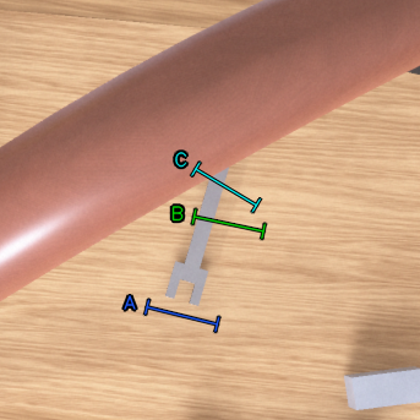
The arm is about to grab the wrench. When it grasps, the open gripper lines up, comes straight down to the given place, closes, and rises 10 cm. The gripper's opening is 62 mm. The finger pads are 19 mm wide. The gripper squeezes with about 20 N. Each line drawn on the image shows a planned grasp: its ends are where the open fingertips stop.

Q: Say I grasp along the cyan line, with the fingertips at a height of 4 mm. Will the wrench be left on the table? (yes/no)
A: no
